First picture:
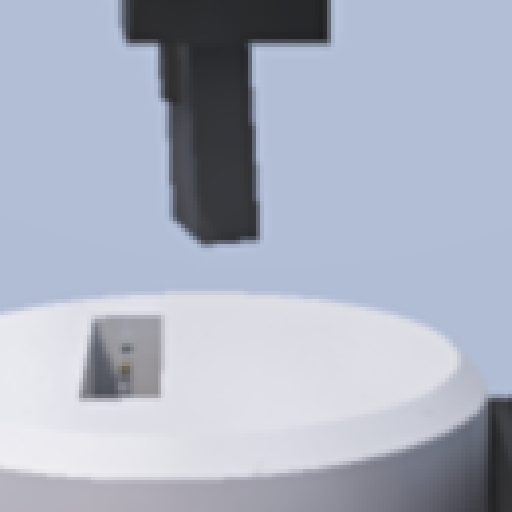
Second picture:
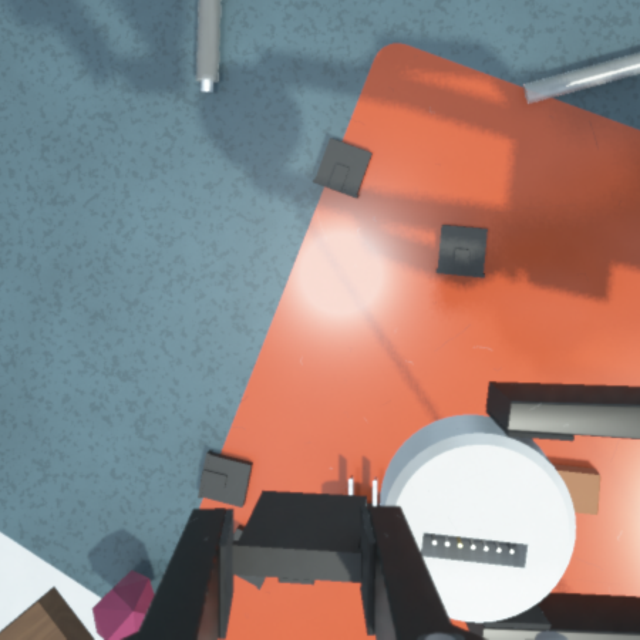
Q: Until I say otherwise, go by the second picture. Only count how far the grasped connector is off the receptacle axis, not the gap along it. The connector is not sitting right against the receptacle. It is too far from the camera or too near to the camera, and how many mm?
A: Too near to the camera, by 15.7 mm.
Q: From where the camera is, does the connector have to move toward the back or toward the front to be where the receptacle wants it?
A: back
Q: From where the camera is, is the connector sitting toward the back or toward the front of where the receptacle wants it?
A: front
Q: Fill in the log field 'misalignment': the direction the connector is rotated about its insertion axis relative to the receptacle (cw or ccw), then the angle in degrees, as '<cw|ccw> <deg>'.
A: ccw 6
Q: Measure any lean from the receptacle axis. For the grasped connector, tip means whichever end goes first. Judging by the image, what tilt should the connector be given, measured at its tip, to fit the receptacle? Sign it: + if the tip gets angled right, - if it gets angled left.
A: -6°
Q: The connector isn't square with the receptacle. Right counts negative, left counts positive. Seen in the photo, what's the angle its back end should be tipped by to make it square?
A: -6°
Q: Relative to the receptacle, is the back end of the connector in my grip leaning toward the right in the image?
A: No
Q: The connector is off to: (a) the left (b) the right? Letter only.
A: a
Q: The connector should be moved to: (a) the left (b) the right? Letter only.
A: b
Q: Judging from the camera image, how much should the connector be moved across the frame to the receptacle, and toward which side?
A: 35.0 mm toward the right
